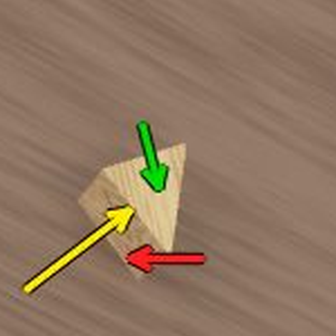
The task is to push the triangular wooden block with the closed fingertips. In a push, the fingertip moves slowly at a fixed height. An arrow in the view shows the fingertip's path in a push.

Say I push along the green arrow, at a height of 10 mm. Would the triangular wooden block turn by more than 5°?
Yes.

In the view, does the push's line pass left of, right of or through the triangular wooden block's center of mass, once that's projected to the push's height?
Right of it

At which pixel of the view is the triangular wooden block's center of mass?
(136, 205)

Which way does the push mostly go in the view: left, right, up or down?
down
